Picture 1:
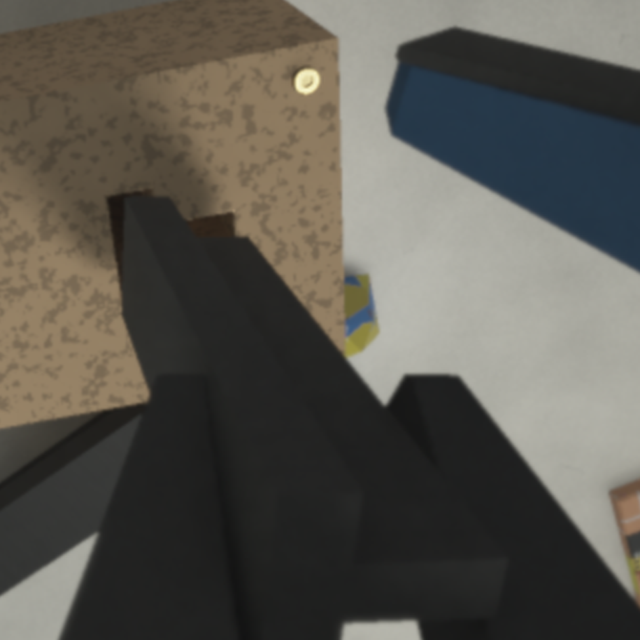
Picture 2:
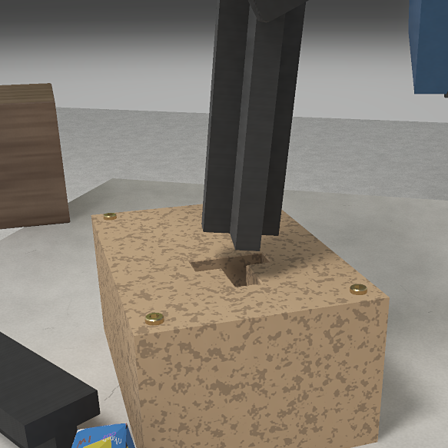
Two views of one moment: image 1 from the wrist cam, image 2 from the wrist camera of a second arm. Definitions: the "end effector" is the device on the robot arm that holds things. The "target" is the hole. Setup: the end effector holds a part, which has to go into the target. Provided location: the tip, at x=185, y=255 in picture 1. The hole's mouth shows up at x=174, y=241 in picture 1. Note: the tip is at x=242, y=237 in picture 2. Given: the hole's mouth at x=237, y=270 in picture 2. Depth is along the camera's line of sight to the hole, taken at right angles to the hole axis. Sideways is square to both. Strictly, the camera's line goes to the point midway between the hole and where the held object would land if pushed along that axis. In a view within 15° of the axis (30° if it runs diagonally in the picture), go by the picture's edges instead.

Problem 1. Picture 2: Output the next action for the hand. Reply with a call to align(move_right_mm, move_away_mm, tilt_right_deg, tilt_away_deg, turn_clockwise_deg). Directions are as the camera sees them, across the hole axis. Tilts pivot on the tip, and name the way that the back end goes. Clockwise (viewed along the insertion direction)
align(-1.6, -0.4, -6, -1, -10)
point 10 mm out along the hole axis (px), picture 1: x=187, y=268
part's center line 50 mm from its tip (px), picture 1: x=275, y=409
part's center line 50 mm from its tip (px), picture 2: x=262, y=29
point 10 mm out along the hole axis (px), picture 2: x=236, y=233
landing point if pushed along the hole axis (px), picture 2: x=243, y=269
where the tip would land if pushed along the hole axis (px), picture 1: x=174, y=232

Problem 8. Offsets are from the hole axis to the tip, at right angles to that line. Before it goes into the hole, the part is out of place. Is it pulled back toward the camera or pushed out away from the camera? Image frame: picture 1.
Pulled back

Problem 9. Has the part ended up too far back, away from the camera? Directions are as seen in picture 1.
No
